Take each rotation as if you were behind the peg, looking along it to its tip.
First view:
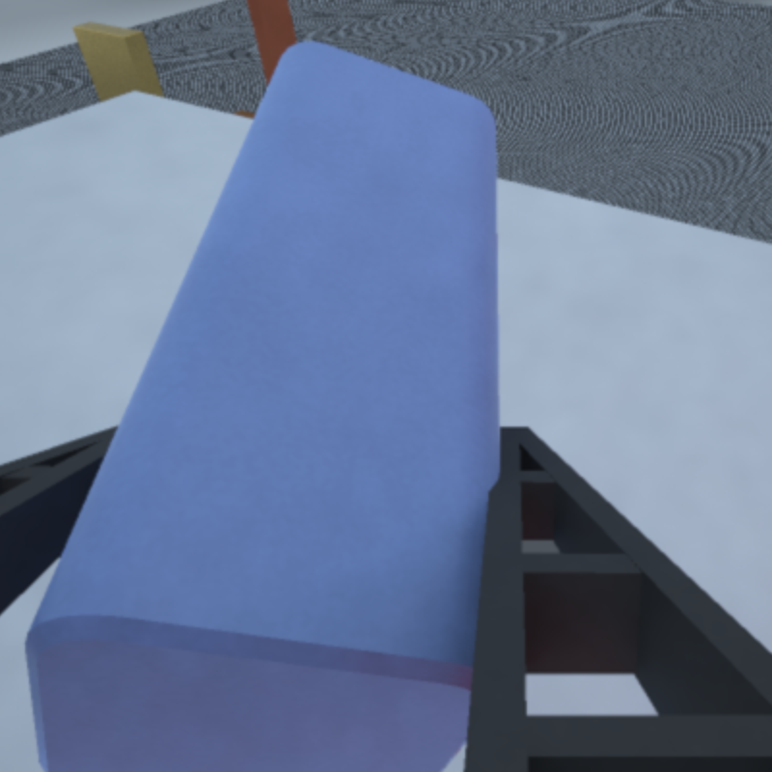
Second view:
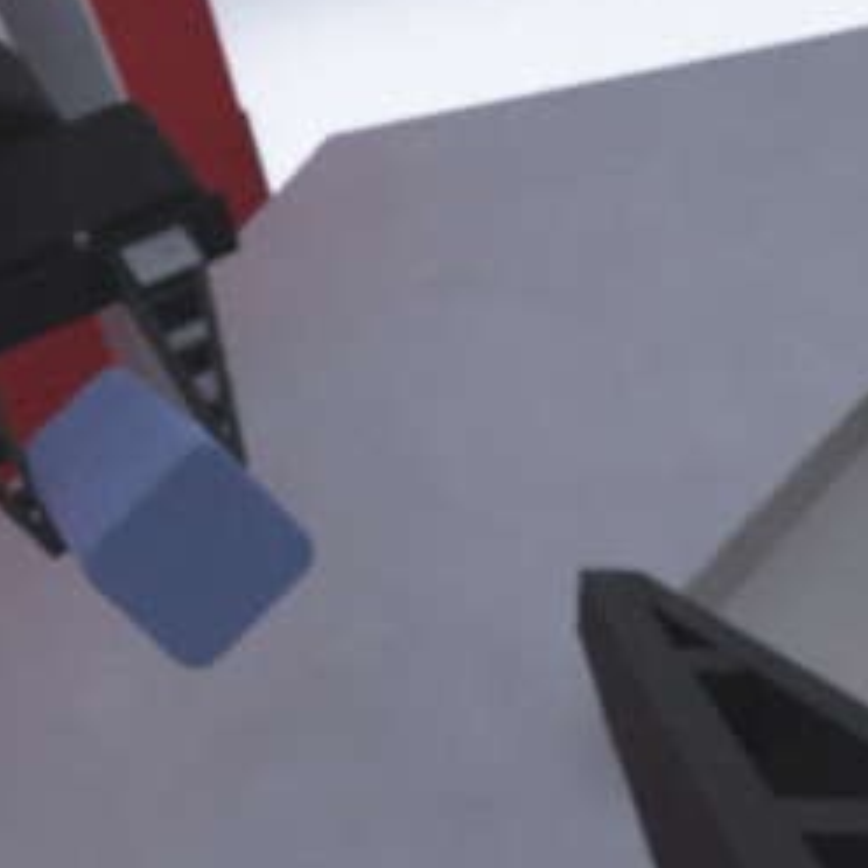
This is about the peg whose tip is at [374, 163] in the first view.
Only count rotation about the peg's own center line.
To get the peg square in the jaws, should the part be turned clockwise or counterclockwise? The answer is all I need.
counterclockwise
